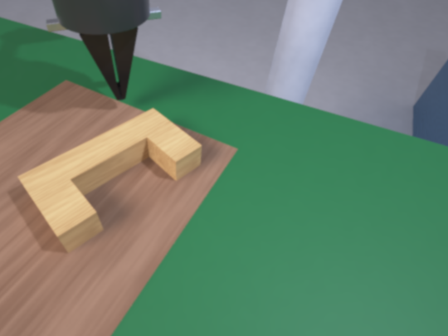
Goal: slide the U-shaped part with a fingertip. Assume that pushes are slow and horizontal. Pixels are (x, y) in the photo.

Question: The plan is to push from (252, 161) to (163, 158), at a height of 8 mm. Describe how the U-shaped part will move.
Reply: It slides, and turns counterclockwise by about 5° (seen from above).
